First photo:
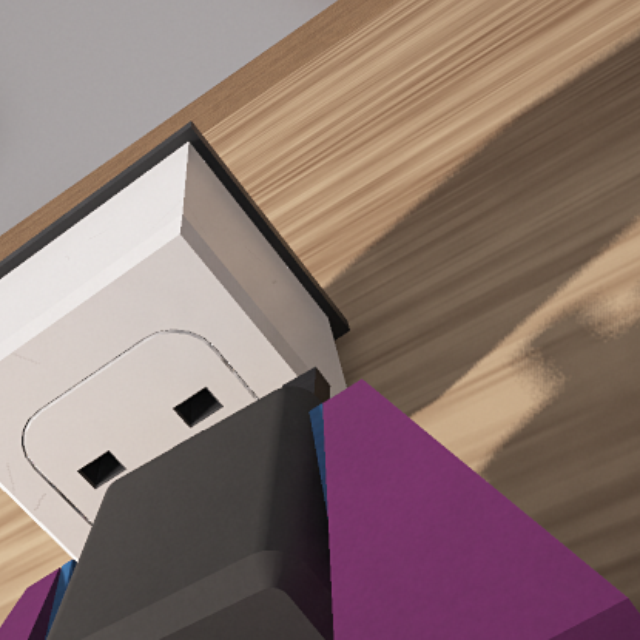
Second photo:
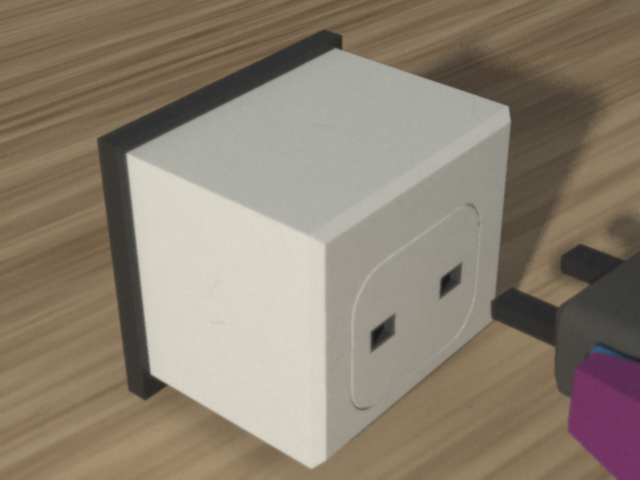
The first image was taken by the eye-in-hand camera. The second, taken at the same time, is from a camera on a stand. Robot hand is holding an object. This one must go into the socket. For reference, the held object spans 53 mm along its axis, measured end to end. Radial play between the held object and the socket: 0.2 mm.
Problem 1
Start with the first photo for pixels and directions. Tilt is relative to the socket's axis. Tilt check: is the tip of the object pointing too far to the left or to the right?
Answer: right
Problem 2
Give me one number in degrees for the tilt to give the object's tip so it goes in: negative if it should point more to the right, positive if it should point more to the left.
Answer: +8°
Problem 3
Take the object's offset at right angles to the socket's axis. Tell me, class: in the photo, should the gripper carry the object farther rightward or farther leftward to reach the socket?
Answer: It should carry it farther leftward.
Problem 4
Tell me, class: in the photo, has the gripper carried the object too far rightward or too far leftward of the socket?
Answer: It has carried it too far rightward.
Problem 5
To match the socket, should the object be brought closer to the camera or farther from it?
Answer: Farther
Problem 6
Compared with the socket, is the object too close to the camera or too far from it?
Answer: Too close
